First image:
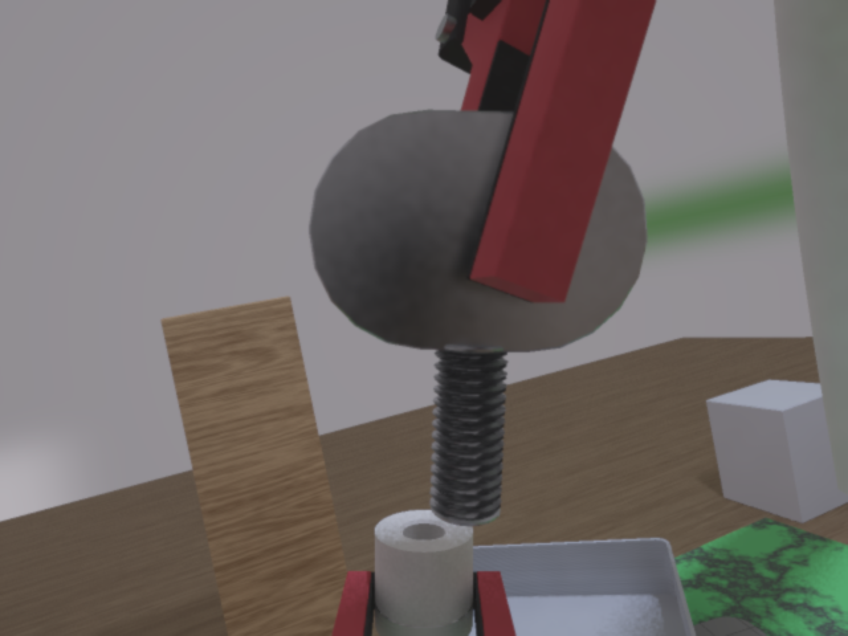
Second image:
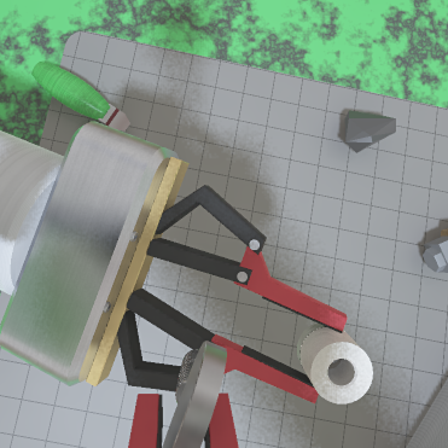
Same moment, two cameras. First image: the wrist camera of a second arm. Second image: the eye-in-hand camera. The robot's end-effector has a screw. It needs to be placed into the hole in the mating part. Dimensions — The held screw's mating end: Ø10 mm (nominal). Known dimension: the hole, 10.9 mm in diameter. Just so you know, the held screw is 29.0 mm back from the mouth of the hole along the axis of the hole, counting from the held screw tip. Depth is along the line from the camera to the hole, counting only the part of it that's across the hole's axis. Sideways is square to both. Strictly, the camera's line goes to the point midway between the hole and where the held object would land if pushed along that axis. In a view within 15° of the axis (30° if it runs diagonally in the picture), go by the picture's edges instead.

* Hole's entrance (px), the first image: (424, 529)
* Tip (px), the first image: (465, 509)
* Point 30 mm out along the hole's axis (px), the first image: (423, 411)
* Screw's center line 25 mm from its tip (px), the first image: (472, 329)
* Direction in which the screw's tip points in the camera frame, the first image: [-0.03, 0.99, 0.12]
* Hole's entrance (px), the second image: (341, 373)
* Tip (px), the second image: (196, 363)
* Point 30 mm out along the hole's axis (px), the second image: (371, 412)
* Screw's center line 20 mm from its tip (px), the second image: (192, 391)
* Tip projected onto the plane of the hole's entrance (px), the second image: (194, 332)
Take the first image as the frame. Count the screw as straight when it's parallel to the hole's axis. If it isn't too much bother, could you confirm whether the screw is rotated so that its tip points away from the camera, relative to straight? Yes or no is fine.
Yes
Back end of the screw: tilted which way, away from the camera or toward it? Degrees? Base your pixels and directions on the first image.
Toward the camera, 5°
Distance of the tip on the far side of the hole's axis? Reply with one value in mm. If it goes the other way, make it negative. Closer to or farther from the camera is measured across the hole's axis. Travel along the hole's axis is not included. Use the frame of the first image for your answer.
-60.8
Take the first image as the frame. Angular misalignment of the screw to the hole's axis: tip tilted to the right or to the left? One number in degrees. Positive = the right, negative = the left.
-2
